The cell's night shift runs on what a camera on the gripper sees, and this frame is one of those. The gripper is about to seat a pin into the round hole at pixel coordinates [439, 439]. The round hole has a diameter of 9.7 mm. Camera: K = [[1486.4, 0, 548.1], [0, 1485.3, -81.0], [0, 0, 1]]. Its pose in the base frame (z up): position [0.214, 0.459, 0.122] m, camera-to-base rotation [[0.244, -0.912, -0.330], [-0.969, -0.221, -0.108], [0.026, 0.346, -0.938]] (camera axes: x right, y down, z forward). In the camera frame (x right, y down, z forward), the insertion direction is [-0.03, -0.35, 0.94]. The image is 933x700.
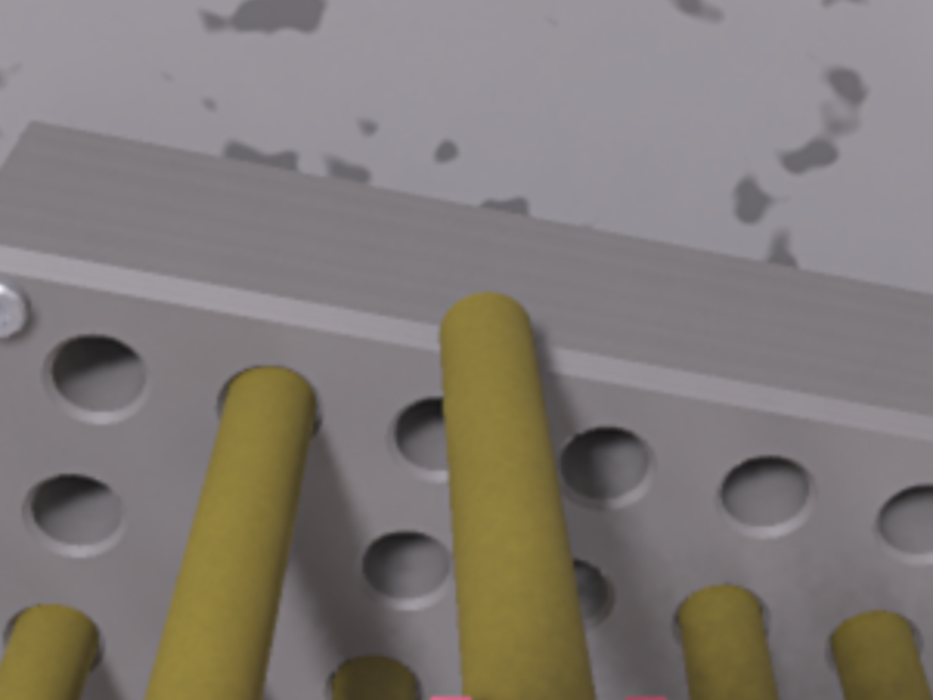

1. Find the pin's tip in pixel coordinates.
(485, 333)
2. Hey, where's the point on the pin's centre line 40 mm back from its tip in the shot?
(521, 629)
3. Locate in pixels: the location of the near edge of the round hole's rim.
(440, 402)
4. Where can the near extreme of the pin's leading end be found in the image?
(487, 291)
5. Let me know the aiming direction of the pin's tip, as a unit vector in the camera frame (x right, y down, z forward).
[-0.11, -0.29, 0.95]
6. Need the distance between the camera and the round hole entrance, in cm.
16.7 cm
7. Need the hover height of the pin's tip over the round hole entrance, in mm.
3.0 mm
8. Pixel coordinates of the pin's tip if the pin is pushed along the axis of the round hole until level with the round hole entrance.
(486, 315)
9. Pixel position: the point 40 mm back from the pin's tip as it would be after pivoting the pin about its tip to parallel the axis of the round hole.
(478, 655)
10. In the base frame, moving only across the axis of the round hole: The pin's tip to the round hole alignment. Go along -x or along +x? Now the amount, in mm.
-x, 16.3 mm
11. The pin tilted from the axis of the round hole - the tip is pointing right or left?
Left
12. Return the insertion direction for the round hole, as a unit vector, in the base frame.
[0.00, 0.00, -1.00]
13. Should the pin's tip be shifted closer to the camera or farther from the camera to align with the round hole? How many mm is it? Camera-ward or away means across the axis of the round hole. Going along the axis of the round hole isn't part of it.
Farther, 15.8 mm
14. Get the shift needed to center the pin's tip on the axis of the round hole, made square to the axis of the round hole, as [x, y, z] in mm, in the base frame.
[-16.3, 1.2, 0.0]
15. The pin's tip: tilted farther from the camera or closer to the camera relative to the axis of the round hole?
Farther
